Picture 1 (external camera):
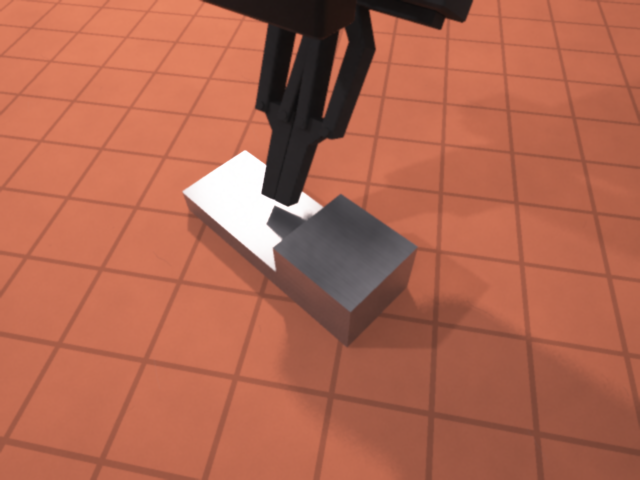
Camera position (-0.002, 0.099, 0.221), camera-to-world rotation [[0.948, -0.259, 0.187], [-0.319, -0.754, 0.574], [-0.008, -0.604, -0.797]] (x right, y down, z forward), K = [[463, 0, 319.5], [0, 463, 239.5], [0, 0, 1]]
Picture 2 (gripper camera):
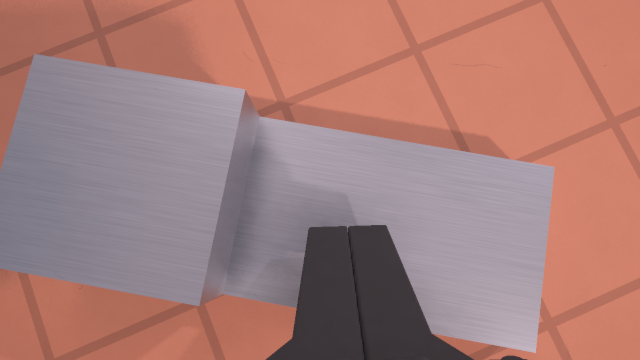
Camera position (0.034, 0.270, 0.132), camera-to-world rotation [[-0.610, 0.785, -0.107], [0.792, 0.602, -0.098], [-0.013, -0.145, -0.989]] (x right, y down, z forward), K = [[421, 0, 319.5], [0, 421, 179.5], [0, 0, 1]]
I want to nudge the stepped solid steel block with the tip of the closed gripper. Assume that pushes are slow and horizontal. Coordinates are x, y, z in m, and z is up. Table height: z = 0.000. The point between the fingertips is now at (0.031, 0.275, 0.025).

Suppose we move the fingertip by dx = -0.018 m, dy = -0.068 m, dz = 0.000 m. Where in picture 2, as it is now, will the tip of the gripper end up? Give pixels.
(188, 39)

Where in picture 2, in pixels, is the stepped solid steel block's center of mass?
(250, 204)

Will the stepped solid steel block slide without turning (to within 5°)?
No.

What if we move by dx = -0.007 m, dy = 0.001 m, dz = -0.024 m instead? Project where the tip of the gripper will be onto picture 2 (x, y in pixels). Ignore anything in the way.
(360, 232)

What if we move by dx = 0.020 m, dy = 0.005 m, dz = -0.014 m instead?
(313, 316)
